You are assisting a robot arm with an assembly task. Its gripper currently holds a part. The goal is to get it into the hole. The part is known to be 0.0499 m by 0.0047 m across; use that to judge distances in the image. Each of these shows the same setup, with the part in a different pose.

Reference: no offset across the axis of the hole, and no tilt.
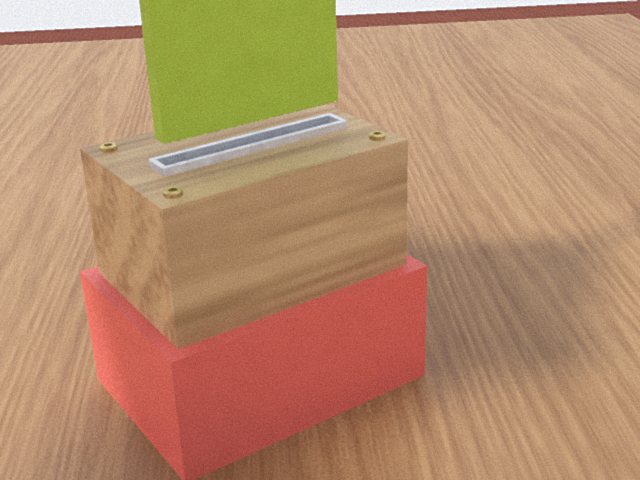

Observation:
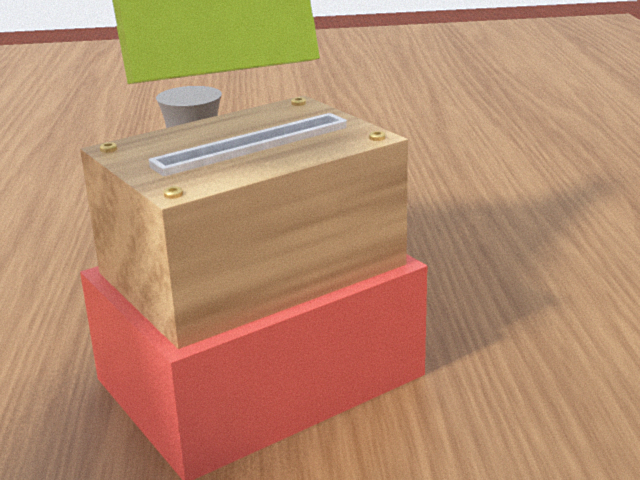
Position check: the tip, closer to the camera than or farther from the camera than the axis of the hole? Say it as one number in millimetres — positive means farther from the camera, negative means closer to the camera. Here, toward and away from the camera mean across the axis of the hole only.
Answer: 2.5
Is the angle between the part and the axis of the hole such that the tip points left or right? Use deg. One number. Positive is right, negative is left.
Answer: 5.7
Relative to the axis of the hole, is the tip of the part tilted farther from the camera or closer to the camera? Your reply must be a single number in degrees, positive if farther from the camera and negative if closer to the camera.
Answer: -19.7
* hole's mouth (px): [252, 139]
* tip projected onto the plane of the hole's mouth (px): [233, 136]

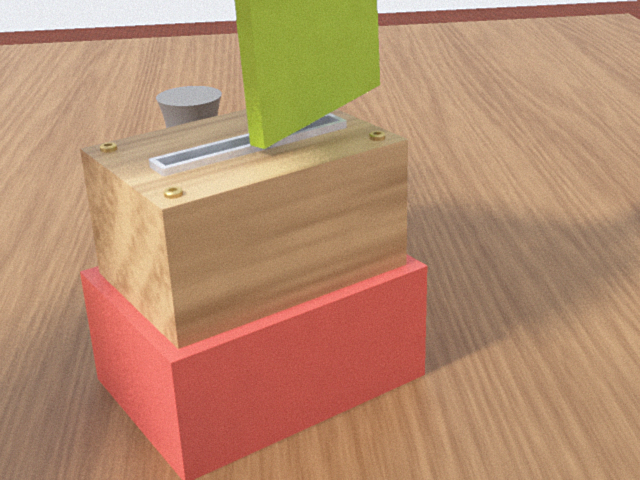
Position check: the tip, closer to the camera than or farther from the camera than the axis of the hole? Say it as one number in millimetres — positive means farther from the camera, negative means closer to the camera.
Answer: 11.6
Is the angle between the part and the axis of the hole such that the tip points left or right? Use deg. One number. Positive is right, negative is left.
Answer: 2.1
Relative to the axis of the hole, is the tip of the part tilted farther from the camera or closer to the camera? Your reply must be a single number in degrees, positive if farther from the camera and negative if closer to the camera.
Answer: 2.7
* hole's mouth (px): [252, 139]
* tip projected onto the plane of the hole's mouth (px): [319, 120]

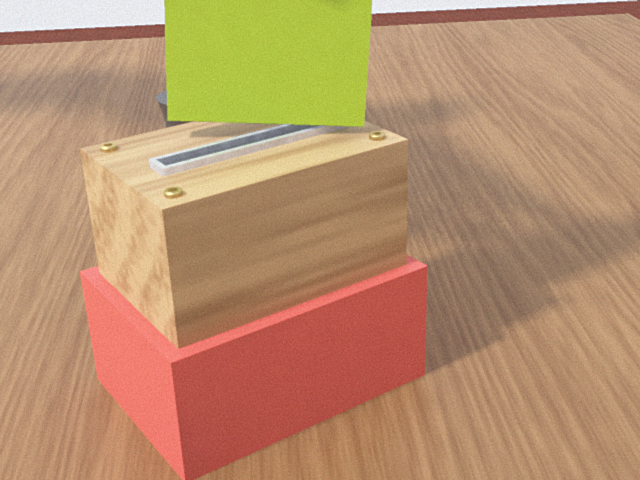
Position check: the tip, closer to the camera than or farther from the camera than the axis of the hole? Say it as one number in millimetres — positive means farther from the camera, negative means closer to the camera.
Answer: 7.1
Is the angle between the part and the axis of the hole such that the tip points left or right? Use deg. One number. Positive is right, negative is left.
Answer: -4.3
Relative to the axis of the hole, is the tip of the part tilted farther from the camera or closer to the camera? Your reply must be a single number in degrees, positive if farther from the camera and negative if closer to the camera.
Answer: -0.3
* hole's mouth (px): [252, 139]
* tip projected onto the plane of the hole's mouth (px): [267, 128]

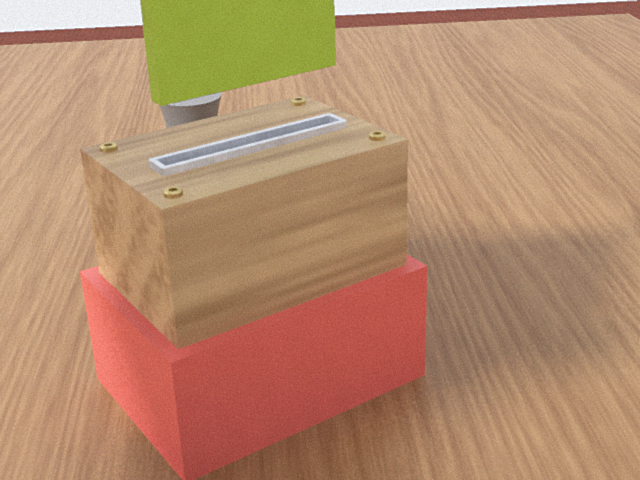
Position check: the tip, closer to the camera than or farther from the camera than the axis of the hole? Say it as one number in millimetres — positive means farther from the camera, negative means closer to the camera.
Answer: 0.0
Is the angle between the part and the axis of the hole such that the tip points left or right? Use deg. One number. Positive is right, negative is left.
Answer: 0.0
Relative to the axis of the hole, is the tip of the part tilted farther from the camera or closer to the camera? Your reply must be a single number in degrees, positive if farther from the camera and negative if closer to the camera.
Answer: 0.0
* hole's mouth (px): [252, 139]
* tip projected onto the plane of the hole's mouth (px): [252, 139]

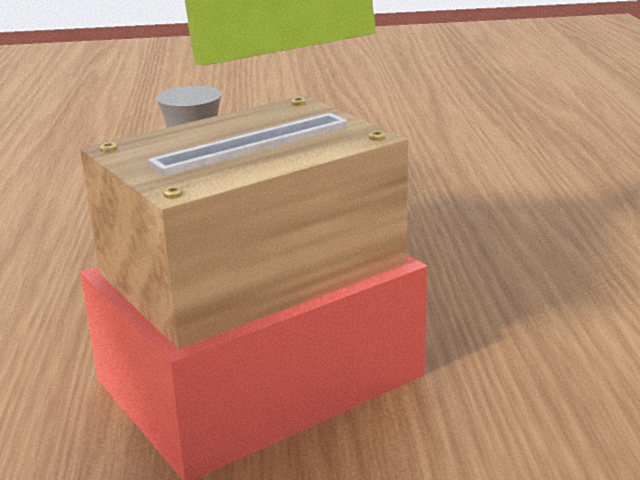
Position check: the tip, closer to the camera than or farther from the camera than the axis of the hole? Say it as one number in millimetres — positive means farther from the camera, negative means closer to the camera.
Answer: 15.2
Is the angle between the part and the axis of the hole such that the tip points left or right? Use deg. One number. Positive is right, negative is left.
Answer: 4.5
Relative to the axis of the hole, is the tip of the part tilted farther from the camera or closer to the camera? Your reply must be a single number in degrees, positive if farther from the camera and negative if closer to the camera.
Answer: -7.7
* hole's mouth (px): [252, 139]
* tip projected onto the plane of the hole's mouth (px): [291, 117]

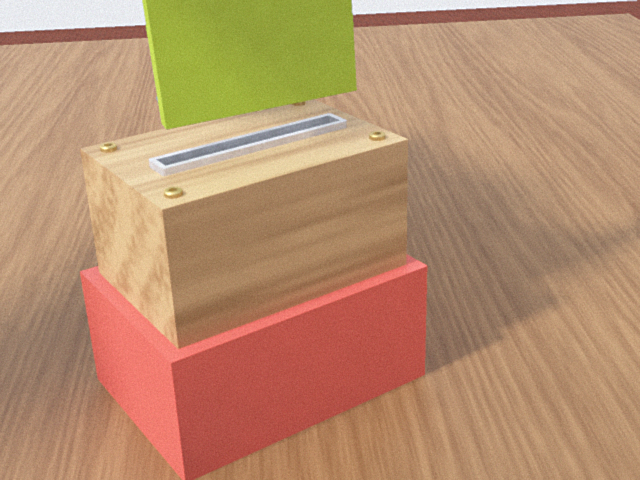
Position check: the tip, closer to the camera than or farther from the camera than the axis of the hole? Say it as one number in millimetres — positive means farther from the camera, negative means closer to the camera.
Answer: 1.6
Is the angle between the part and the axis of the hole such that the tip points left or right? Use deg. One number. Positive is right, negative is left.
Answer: 2.4
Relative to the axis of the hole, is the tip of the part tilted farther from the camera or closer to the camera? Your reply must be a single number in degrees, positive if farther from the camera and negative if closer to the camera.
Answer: 1.6
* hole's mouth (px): [252, 139]
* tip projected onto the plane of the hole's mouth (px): [263, 136]

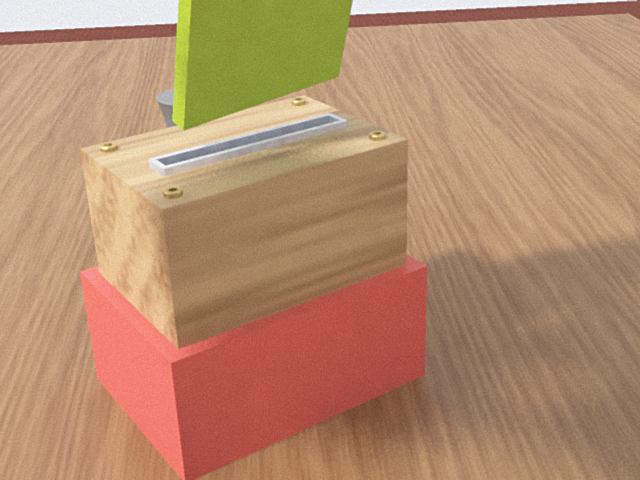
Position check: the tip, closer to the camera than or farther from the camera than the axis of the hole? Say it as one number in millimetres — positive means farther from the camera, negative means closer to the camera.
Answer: 7.7
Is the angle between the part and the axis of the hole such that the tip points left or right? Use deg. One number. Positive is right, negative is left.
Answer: -8.8
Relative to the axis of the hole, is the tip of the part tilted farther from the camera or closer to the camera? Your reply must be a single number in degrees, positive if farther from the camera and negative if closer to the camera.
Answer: 16.7
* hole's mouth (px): [252, 139]
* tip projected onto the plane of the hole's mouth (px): [261, 128]
